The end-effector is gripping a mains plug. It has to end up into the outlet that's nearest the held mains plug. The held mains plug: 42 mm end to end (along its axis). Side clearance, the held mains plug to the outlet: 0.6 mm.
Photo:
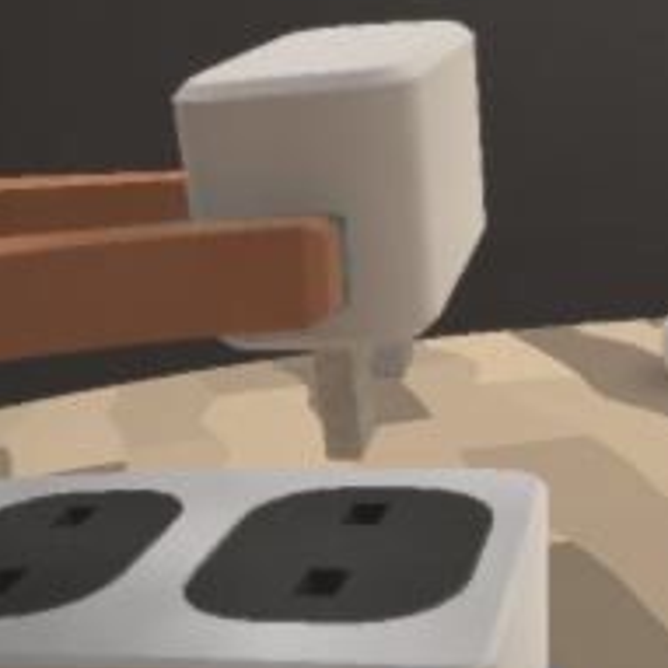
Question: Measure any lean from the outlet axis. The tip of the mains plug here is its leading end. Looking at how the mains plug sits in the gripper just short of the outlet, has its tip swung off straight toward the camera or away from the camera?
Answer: Its tip has swung 9° away from the camera.

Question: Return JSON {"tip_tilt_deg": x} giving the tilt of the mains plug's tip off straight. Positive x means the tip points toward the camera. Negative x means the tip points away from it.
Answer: {"tip_tilt_deg": -9}

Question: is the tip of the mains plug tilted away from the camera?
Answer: yes

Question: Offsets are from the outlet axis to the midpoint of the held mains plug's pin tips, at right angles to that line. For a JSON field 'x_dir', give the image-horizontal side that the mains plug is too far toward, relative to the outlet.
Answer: right

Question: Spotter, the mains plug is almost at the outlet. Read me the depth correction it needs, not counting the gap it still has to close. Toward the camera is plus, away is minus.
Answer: -3.4 mm

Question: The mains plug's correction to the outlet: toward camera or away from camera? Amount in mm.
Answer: Away from camera, 3.4 mm.

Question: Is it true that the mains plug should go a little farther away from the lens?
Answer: Yes
